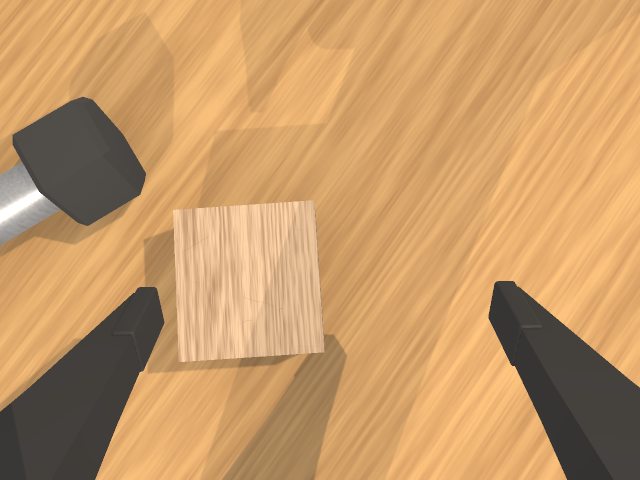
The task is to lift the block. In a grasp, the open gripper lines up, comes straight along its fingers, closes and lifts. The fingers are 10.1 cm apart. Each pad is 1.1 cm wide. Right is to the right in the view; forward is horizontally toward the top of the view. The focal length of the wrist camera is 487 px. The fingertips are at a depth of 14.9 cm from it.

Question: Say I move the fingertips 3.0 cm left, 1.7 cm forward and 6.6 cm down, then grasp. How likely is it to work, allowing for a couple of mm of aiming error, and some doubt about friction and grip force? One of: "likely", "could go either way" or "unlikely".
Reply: likely

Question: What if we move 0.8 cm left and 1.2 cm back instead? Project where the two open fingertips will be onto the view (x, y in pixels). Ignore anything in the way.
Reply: (135, 343) and (466, 338)

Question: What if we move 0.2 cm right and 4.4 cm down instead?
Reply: (202, 301) and (458, 297)

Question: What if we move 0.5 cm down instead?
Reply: (167, 304) and (485, 299)

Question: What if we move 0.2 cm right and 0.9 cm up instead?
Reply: (159, 306) and (510, 300)

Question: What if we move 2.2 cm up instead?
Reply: (132, 307) and (519, 301)

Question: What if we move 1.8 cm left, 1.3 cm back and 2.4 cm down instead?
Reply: (133, 339) and (418, 335)

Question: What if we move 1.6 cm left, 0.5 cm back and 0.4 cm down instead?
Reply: (115, 320) and (436, 315)
